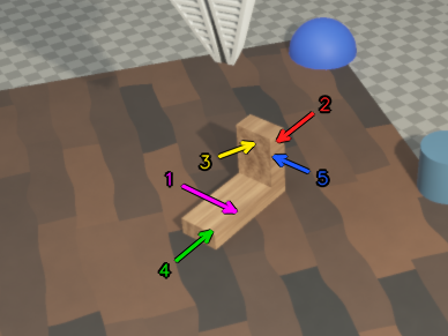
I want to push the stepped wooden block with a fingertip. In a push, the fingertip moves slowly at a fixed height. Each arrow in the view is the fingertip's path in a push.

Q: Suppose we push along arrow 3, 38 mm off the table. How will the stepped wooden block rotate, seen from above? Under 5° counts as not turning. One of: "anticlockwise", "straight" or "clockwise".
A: clockwise
